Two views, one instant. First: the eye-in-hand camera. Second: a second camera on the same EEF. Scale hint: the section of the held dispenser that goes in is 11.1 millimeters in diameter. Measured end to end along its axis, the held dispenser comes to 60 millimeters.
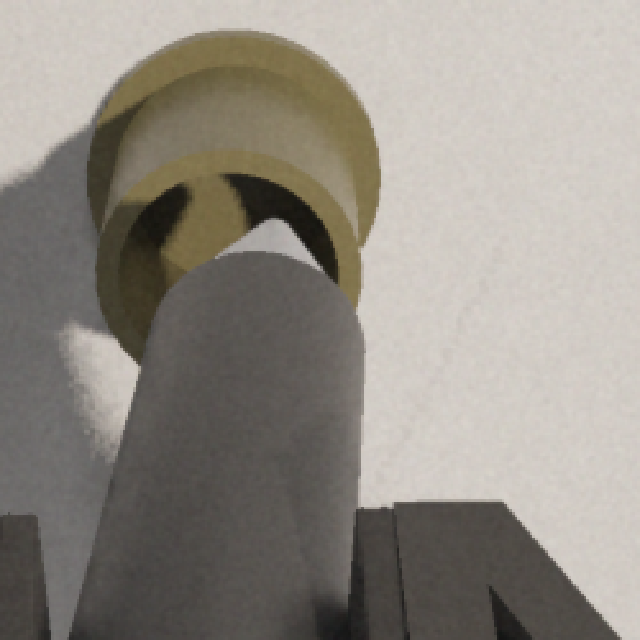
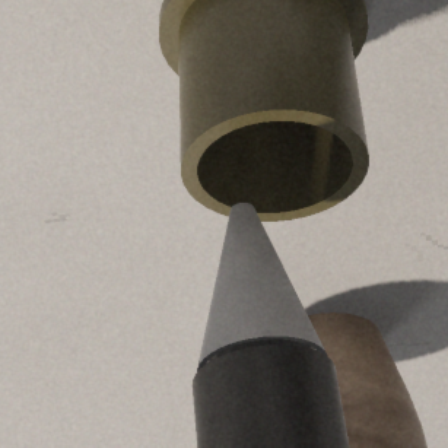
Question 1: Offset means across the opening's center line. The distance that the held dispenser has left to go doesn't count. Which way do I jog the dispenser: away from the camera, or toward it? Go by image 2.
toward

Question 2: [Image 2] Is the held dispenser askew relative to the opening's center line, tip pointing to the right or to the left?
left
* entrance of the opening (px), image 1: (228, 279)
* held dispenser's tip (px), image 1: (274, 235)
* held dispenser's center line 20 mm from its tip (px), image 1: (252, 377)
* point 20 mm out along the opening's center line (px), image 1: (220, 423)
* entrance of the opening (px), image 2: (274, 169)
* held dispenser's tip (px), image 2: (242, 209)
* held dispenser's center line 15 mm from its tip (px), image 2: (261, 357)
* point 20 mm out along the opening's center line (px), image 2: (292, 372)
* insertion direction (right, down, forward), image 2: [-0.03, -0.77, 0.64]
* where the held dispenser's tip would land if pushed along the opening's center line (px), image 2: (241, 193)
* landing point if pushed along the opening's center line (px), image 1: (274, 224)
